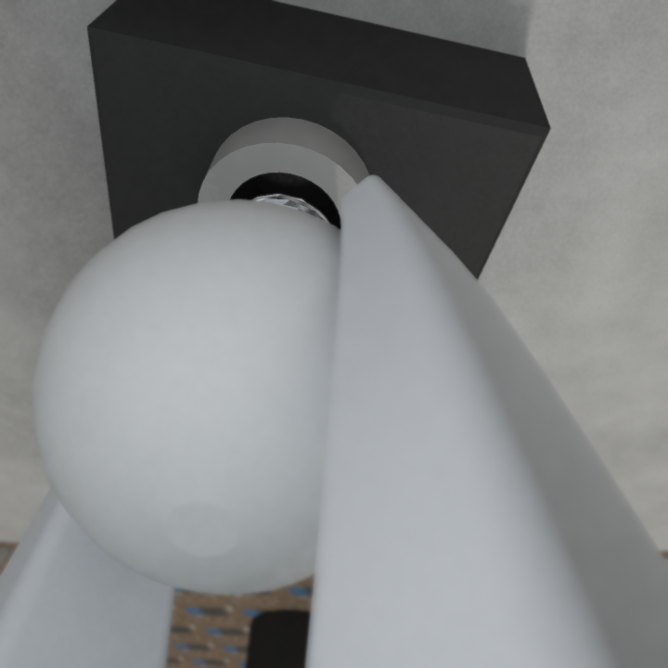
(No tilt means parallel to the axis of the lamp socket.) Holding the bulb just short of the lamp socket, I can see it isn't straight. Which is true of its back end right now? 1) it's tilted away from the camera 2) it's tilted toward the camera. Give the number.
2

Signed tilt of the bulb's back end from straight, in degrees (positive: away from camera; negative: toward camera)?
-20°

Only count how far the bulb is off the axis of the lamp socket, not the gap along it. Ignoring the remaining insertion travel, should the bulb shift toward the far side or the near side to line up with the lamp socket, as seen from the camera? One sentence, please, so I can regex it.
It should shift toward the far side.

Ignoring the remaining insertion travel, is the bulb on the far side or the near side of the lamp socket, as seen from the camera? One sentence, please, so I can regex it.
It is on the near side.

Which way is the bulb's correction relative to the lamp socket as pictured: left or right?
Left
